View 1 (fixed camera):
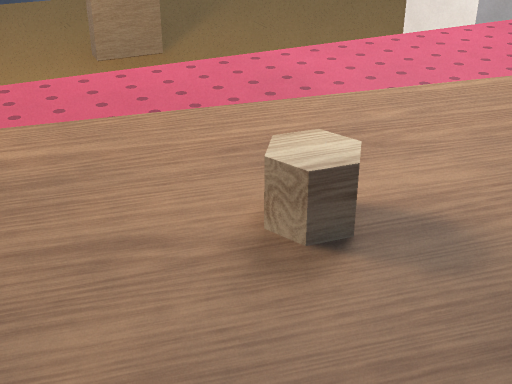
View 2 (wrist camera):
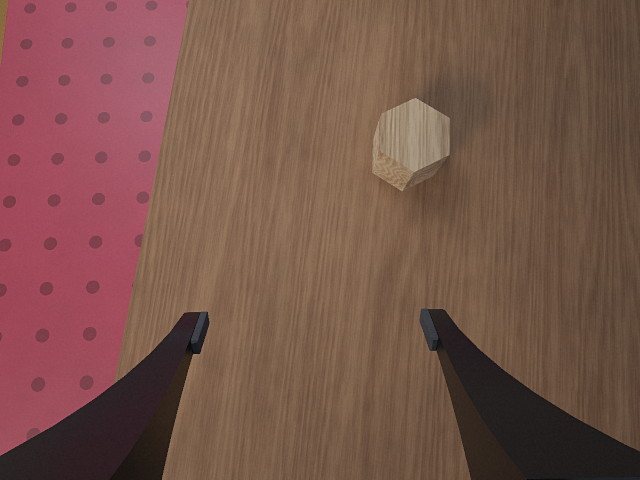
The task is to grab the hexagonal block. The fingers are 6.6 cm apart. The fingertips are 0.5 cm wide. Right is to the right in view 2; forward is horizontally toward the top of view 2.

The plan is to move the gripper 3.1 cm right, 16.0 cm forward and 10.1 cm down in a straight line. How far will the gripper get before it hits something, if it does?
All the way
